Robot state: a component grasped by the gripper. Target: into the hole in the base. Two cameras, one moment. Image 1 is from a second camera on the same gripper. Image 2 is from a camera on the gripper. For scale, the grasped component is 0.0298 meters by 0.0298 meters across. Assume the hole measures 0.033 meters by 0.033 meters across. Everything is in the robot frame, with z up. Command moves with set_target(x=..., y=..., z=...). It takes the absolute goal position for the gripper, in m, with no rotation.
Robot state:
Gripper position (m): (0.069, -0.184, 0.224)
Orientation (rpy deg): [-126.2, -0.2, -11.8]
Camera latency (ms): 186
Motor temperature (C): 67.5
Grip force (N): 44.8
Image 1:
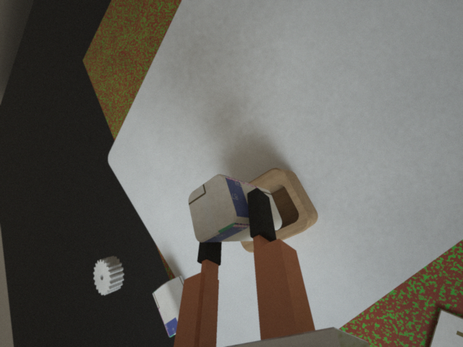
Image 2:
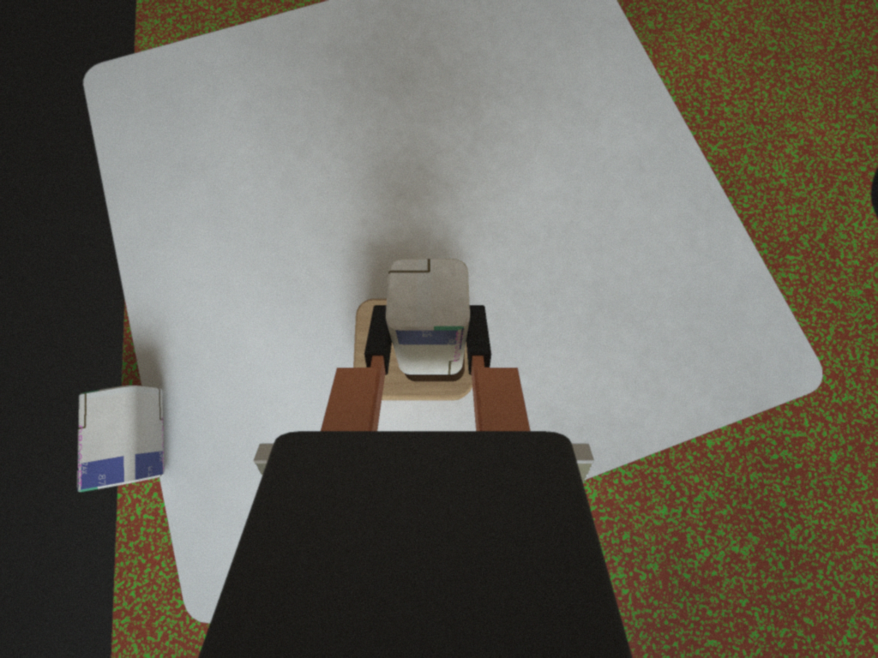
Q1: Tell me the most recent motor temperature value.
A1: 67.5 C
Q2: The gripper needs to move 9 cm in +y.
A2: set_target(x=0.069, y=-0.094, z=0.224)
